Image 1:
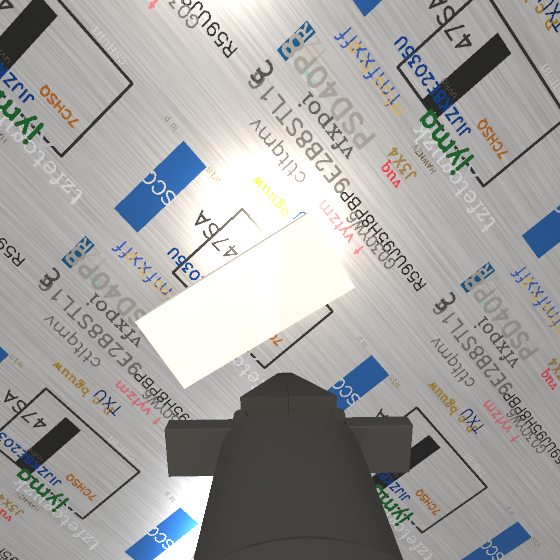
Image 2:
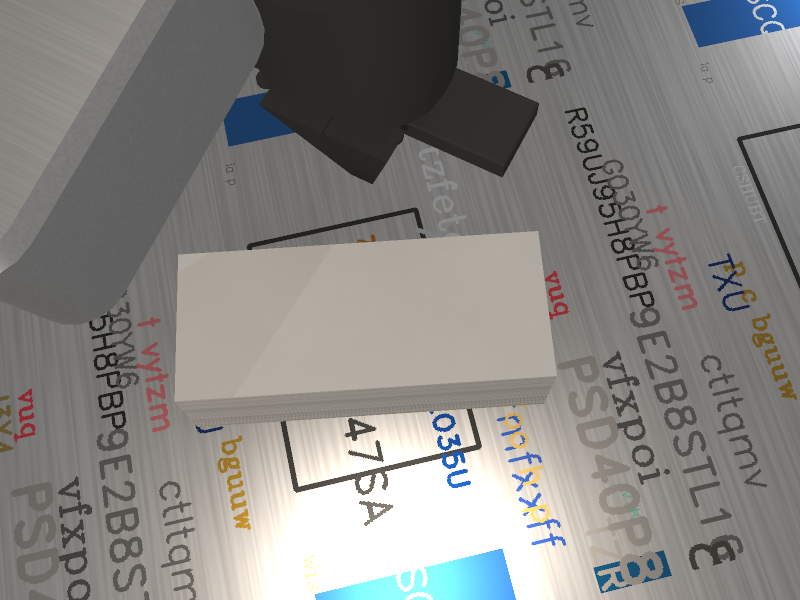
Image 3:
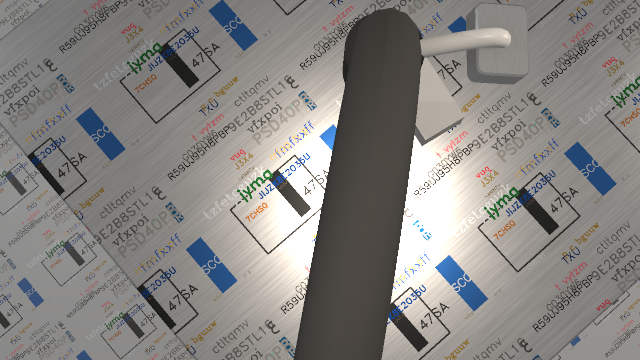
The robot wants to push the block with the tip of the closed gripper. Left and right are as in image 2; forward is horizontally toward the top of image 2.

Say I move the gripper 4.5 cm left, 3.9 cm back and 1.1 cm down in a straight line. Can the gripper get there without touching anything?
No
